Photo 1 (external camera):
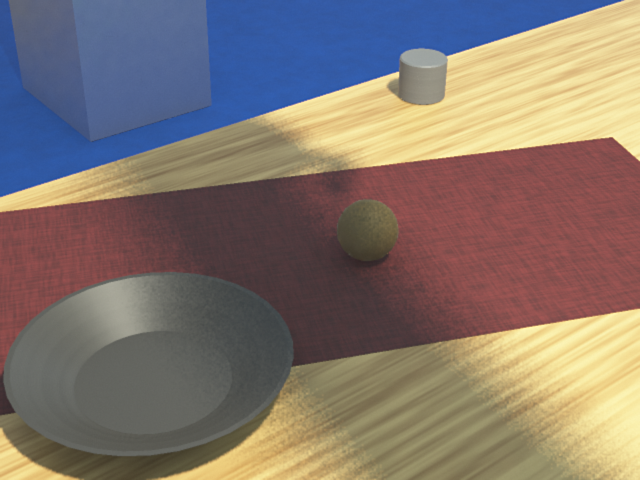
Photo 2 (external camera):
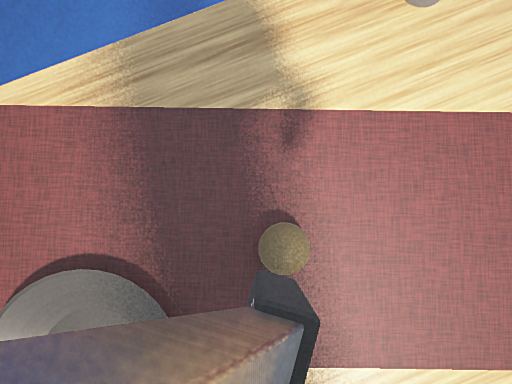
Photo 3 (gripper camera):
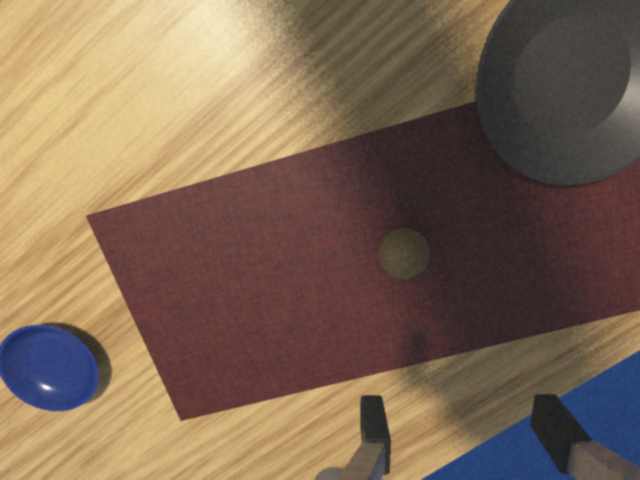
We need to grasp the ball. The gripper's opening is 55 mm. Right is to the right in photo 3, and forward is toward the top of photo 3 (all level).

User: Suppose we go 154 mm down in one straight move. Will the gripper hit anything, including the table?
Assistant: No.
